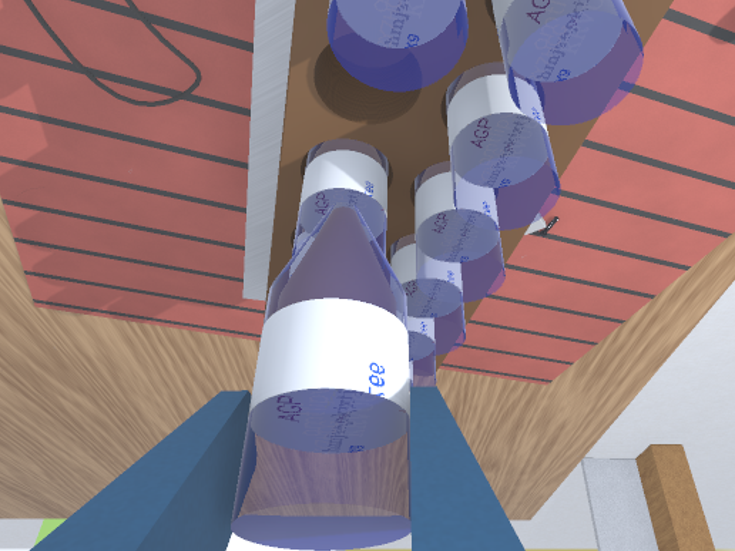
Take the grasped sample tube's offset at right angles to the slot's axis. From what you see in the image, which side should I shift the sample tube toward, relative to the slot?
The right
